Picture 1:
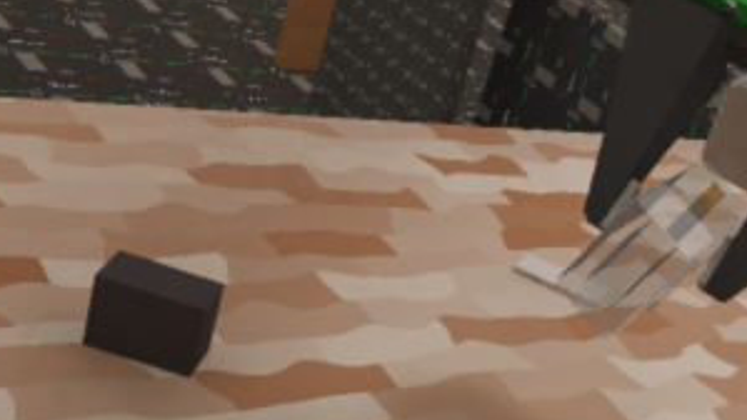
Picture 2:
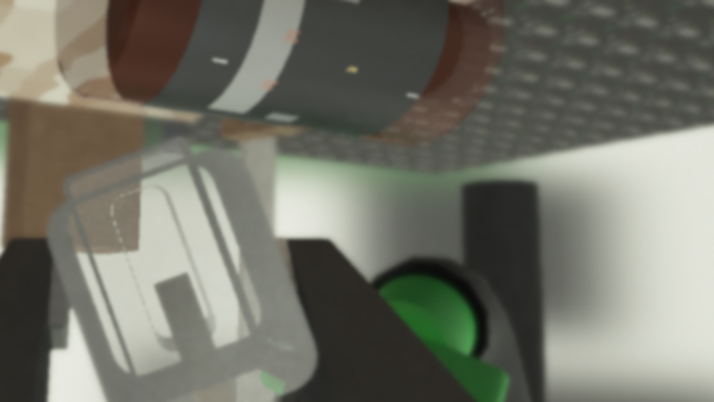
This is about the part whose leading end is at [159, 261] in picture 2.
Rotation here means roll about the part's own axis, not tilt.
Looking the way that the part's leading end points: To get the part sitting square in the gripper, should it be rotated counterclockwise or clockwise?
Clockwise
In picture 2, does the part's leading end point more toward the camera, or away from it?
Away
